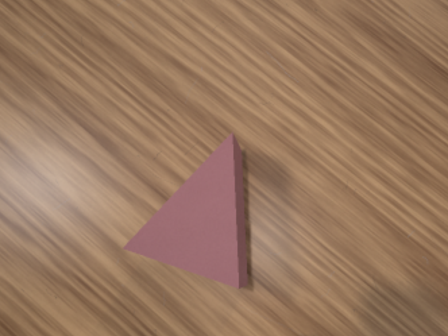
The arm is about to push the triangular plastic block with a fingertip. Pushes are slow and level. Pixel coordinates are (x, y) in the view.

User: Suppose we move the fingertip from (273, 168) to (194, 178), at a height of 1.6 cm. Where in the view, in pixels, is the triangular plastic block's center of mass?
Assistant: (206, 224)

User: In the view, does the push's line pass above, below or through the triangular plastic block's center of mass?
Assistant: Above it

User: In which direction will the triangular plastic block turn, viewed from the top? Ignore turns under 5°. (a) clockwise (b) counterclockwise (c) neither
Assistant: b
